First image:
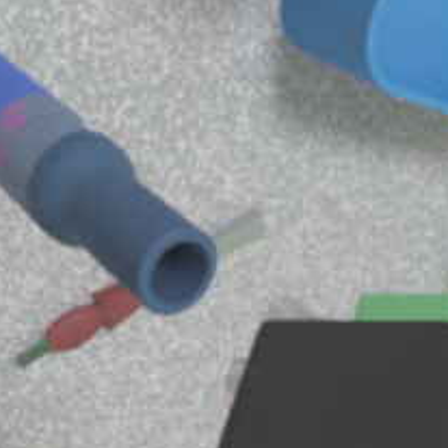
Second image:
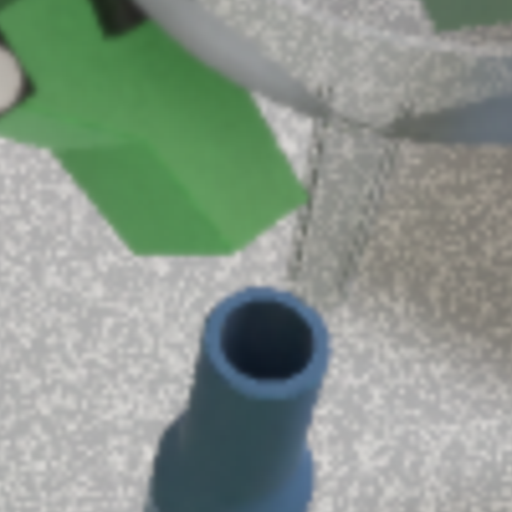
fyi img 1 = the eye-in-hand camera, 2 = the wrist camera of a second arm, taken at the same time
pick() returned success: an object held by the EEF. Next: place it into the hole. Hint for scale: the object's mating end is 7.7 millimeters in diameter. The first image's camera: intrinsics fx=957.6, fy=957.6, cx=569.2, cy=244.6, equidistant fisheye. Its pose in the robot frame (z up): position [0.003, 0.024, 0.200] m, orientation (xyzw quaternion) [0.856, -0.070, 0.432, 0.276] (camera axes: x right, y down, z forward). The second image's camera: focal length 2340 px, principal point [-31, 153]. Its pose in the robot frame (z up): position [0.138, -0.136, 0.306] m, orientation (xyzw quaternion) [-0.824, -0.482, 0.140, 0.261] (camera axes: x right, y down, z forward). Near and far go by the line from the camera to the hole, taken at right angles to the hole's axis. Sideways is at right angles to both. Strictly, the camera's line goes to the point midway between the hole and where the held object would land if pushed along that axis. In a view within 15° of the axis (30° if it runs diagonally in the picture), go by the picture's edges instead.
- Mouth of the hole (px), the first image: [179, 273]
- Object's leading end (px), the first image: [279, 317]
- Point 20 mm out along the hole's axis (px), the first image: [268, 345]
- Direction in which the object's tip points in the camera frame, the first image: [-0.78, -0.42, 0.46]
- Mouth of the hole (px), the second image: [266, 340]
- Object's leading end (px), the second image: [318, 280]
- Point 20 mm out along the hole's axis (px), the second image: [294, 231]
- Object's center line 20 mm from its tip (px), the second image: [349, 160]
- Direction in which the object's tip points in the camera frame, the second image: [-0.01, 0.56, 0.83]
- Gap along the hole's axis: 16.9 mm
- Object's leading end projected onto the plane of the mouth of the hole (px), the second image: [293, 370]
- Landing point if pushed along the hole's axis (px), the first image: [204, 259]

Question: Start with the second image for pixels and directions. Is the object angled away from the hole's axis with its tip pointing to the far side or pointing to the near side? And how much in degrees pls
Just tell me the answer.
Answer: 1 deg to the far side

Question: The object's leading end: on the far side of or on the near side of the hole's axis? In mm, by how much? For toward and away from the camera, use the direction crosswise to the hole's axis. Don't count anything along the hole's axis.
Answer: 2.5 mm to the near side

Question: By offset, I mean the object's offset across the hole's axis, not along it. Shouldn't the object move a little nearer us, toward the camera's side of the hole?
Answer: No

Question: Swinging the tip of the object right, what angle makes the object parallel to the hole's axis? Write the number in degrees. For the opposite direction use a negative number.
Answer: 0
